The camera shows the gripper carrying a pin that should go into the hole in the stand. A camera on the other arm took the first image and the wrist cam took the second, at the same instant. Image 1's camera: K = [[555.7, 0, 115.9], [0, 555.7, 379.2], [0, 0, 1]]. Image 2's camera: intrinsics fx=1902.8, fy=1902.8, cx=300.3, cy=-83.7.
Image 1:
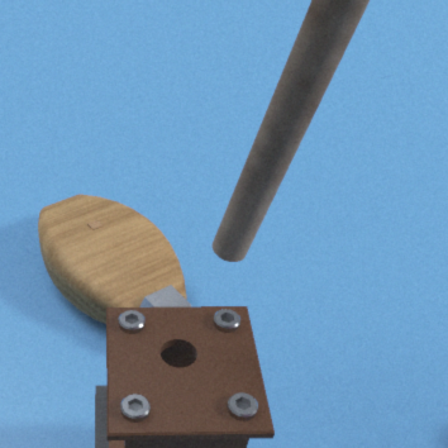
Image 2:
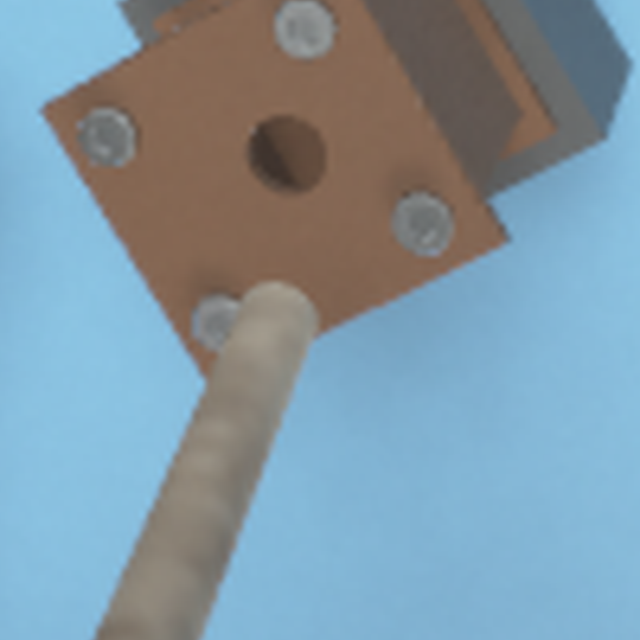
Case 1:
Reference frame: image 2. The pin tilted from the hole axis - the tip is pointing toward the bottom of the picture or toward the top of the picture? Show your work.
Tip at [279, 312]
30 mm back along its center line: [175, 571]
If it were straight, that would be at [152, 500]
The difference has a component of 72.5 px toward the bottom of the picture
At about 14.0 px/mm, that's 72.5 / 14.0 = 5.2 mm
Its back end leans asin(5.2 / 30) = 10° that way, so its tip points toward the top of the picture
Answer: up
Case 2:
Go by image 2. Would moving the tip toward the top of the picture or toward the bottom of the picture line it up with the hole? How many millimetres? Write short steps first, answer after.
Tip at [279, 312], hole at [287, 155]
Gap along the axis ≈ 24.3 mm
Pushed straight in, it lands at [352, 205]
Its miss has a component of 44.1 px toward the bottom of the picture
Scale that way ≈ 10.34 px/mm
Offset = 44.1 / 10.34 = 4.3 mm
Answer: up, 4.3 mm
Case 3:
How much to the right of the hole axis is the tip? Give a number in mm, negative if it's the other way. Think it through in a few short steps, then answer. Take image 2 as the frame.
Tip at [279, 312], hole at [287, 155]
Gap along the axis ≈ 24.3 mm
Pushed straight in, it lands at [352, 205]
Its miss has a component of 66.1 px right
Scale that way ≈ 10.61 px/mm
Offset = 66.1 / 10.61 = 6.2 mm
Answer: 6.2
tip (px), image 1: [228, 251]
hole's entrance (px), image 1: [178, 353]
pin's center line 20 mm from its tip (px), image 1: [272, 151]
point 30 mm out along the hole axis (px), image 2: [181, 281]
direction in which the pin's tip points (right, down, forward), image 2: [0.22, -0.37, 0.90]
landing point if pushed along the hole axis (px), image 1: [210, 341]
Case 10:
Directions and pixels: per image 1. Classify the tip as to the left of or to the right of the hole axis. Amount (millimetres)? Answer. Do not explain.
right, 6.1 mm
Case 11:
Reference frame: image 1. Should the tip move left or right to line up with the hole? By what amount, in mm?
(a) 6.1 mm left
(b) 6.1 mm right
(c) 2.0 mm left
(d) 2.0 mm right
a
